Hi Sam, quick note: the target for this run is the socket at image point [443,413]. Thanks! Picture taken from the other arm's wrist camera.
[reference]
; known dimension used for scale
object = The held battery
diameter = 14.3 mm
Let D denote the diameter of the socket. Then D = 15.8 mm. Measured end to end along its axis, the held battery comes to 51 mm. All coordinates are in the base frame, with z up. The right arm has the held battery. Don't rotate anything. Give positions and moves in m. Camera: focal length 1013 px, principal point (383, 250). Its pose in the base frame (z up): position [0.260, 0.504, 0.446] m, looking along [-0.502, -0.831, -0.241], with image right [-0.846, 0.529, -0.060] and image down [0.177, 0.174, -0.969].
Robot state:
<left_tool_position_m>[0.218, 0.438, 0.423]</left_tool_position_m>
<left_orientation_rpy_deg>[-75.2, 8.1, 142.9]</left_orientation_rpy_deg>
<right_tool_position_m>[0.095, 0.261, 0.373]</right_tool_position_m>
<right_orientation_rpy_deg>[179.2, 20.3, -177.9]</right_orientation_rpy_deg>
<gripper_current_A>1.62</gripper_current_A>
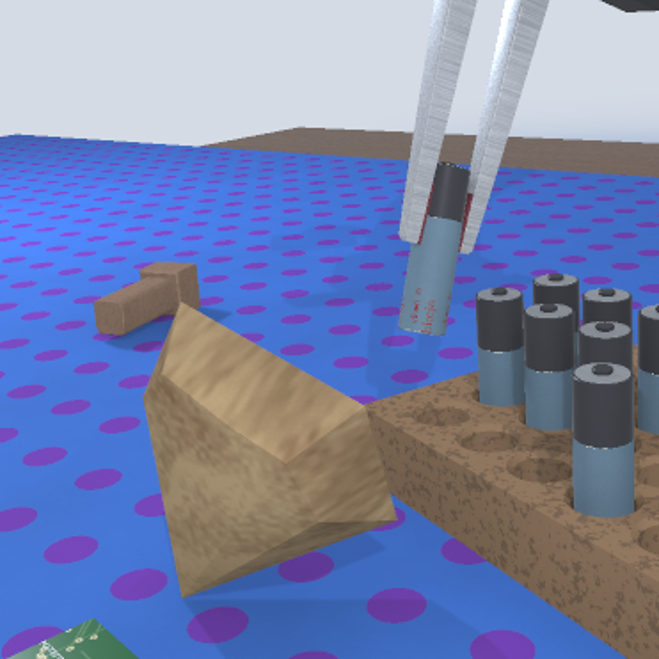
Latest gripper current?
1.62 A

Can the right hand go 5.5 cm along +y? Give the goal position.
[0.095, 0.316, 0.373]
